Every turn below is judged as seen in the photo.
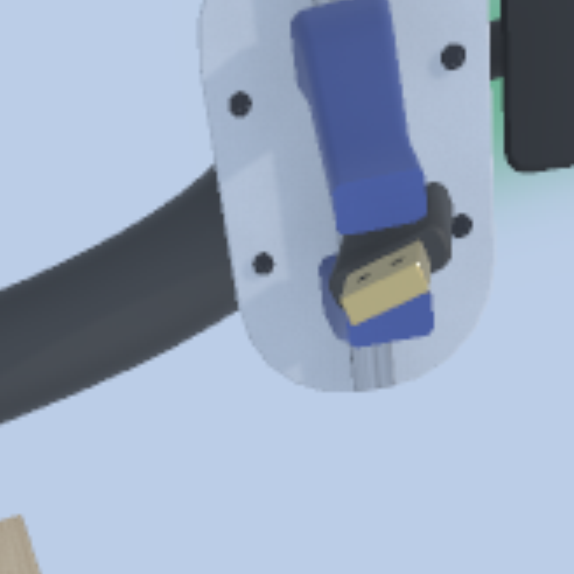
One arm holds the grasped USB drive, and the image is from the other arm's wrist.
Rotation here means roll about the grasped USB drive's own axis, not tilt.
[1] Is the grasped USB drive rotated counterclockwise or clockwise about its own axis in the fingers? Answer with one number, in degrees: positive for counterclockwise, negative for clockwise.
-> +18
